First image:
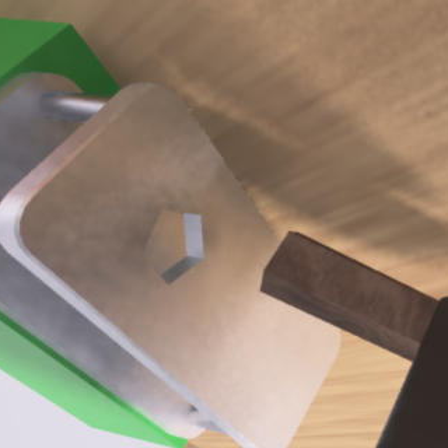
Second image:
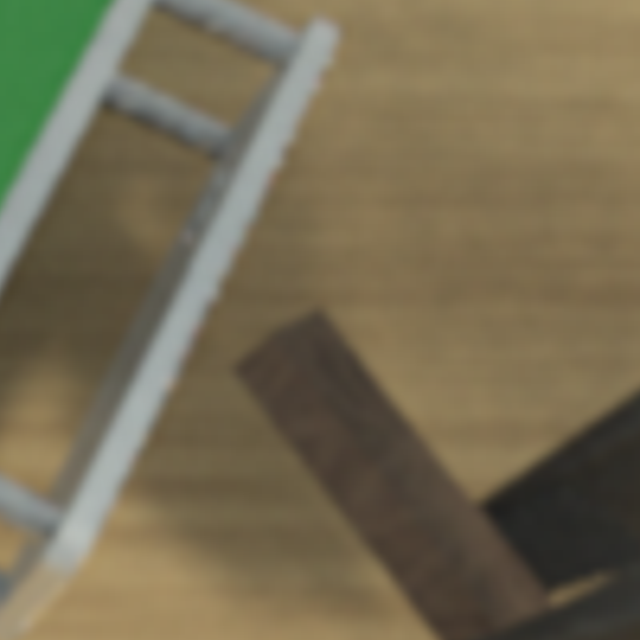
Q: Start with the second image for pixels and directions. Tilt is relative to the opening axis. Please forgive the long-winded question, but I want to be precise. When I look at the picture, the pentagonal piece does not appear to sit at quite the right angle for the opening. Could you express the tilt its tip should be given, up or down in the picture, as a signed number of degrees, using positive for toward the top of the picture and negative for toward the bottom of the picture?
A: -24.6°
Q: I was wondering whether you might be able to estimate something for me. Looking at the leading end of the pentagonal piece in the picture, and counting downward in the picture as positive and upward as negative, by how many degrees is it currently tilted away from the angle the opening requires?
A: -24.6°
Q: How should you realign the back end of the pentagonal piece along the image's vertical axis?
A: Tilt it up
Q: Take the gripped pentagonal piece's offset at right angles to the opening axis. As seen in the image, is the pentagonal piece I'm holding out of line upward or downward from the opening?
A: downward
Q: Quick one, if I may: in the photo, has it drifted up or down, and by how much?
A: Down, 11.0 mm
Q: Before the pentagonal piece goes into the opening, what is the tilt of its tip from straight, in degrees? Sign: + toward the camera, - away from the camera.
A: -19.3°
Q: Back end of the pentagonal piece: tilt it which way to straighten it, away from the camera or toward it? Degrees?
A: Away from the camera, 19.3°
